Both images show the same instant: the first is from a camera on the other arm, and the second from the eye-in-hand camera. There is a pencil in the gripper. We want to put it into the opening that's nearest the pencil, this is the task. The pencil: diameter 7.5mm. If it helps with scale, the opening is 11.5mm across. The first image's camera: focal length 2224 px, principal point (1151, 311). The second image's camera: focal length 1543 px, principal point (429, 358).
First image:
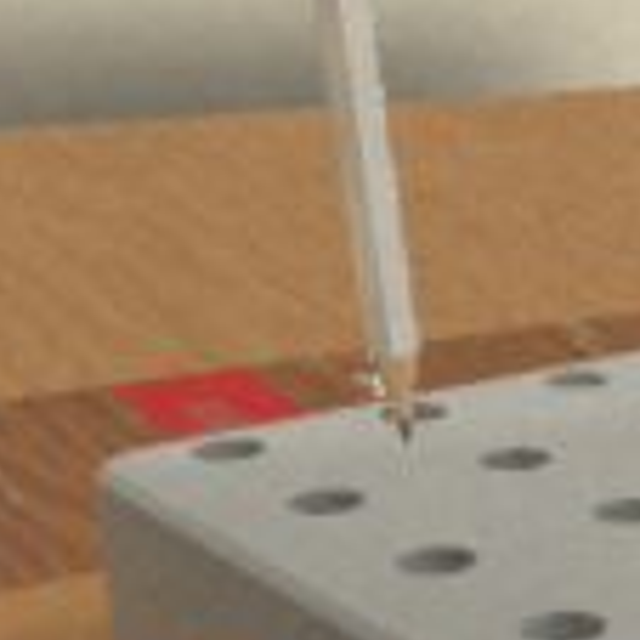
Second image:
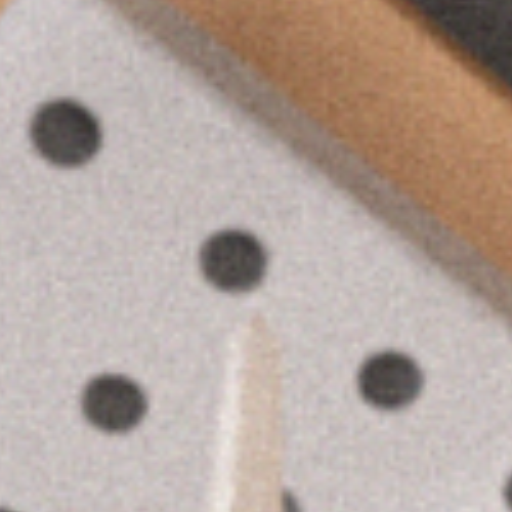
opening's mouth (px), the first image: (436, 560)
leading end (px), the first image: (407, 441)
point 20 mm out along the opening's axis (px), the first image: (431, 427)
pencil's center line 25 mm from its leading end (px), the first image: (382, 275)
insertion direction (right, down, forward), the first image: [-0.05, 0.97, 0.25]
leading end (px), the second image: (256, 318)
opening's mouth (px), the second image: (233, 261)
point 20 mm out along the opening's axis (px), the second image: (221, 306)
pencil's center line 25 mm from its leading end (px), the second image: (253, 369)
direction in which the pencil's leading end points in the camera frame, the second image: [-0.09, -0.30, 0.95]
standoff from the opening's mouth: 16.7 mm
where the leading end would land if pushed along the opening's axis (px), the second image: (265, 280)
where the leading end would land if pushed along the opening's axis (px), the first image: (411, 550)

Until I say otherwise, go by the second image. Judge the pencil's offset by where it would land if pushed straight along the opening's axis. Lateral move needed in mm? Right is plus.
-5.6 mm

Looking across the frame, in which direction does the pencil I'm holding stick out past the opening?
To the right.

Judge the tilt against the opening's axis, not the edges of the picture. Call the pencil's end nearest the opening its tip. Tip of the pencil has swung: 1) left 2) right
1

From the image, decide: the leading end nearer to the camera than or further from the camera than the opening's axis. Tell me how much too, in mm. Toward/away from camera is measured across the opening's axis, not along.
further, 1.8 mm

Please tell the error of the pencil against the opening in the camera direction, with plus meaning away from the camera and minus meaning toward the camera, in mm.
+1.8 mm

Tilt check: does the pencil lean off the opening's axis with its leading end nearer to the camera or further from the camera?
further

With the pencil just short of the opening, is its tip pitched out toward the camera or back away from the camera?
Back away from the camera

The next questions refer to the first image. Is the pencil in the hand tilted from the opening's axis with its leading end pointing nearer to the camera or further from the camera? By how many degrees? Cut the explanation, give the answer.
further, 3°

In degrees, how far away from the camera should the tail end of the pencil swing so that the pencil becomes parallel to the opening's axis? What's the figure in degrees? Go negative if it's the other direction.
3
